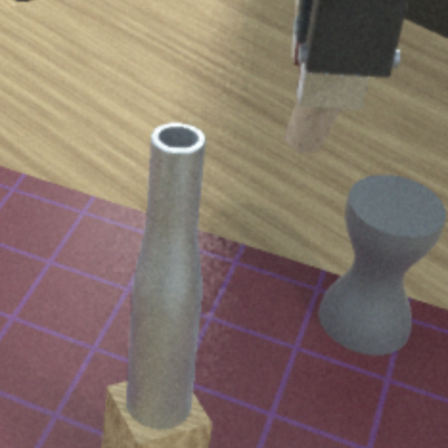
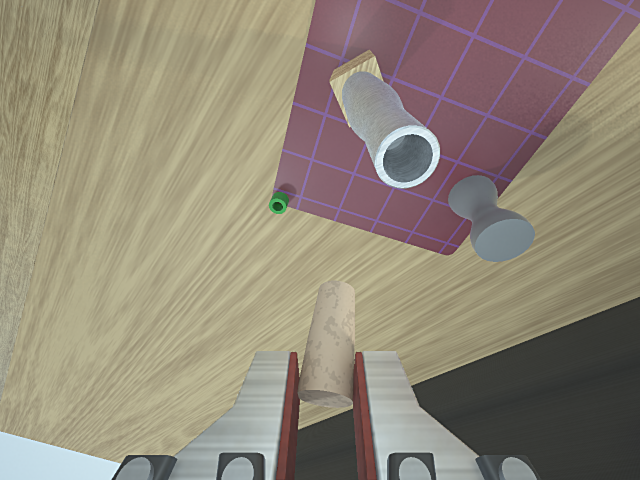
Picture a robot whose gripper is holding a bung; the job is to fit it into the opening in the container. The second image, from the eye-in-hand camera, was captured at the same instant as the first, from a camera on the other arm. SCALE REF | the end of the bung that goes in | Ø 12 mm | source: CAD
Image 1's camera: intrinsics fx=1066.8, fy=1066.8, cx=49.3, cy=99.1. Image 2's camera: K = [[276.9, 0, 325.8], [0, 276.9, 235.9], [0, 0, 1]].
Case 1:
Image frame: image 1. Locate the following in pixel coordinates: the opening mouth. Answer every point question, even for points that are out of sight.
[178, 137]

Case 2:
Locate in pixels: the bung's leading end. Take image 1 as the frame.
[302, 141]

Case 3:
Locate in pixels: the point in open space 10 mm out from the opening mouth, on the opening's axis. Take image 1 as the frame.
[180, 109]

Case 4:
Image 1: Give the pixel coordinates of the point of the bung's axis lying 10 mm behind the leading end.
[314, 114]

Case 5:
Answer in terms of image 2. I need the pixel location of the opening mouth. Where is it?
[407, 159]

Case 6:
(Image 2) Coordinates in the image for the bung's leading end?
[336, 291]

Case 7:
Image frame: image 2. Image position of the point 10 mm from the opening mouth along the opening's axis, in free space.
[418, 174]

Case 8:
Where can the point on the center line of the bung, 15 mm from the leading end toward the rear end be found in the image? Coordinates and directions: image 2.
[331, 341]

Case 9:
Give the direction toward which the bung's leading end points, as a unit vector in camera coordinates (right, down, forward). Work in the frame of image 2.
[0.13, -0.71, 0.69]

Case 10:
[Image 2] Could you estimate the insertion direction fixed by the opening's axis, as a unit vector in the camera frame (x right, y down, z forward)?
[0.00, -0.57, 0.82]

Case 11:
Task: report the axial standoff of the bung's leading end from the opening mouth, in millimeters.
13.1

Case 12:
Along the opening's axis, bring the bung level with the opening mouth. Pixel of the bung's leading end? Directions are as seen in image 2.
[335, 262]

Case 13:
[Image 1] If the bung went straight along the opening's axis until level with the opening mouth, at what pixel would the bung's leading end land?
[297, 179]

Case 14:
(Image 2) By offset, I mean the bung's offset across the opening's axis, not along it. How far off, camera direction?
28.3 mm too far from the camera.

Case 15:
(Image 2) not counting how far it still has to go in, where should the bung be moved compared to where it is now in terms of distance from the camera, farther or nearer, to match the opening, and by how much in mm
nearer, 28.3 mm

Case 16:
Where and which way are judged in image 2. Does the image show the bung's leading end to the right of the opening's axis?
No

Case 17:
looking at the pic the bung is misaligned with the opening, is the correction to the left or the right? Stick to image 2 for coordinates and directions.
to the right

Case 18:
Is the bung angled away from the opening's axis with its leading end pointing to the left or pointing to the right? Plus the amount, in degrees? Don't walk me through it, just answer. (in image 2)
10° right

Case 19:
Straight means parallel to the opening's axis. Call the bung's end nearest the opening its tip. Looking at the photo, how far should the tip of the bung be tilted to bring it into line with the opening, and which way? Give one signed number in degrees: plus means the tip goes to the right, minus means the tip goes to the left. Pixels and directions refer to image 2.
-10°

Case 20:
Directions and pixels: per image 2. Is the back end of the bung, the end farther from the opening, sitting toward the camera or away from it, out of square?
Away from it

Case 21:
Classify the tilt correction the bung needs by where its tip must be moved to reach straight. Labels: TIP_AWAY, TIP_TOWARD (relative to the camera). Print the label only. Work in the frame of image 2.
TIP_AWAY

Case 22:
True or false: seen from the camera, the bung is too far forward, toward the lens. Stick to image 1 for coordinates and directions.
True

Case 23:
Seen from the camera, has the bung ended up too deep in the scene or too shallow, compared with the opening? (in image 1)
Too shallow

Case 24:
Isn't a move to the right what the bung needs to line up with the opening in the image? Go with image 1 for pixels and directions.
No

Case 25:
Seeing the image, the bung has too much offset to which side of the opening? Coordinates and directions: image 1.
The right
